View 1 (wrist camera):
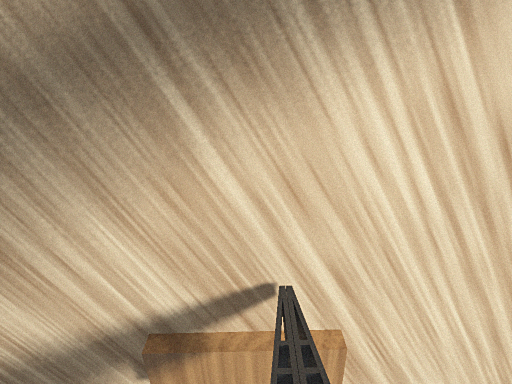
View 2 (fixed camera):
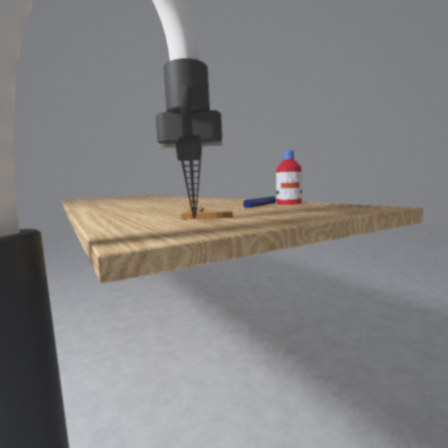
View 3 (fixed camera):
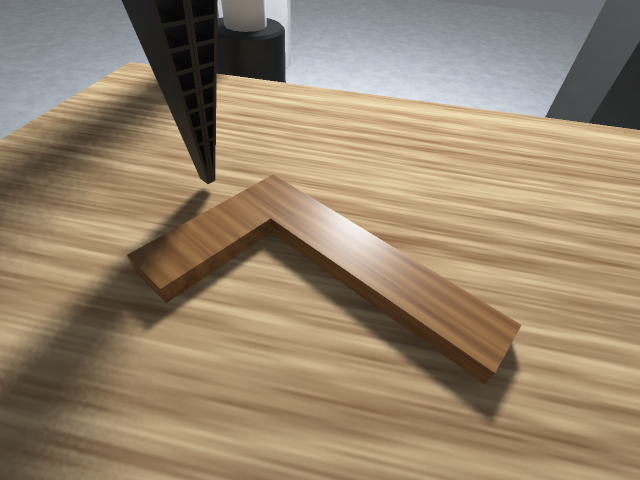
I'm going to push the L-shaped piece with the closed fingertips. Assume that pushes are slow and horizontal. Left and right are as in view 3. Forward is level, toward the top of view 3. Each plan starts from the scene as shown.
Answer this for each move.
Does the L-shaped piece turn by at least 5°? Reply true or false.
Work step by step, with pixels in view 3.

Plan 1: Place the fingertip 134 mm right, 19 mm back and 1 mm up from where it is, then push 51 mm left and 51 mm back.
Center of mass: [311, 253]
Path: [423, 204] to [343, 266]
Looking along the push, its line passes 18 mm left of the center of mass.
Pushing on the left turns it clockwise.
Answer: true

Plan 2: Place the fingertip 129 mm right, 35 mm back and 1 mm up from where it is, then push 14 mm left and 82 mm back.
Center of mass: [311, 253]
Path: [420, 222] to [424, 355]
Looking along the push, its line passes 57 mm left of the center of mass.
Pushing on the left turns it clockwise.
Answer: true
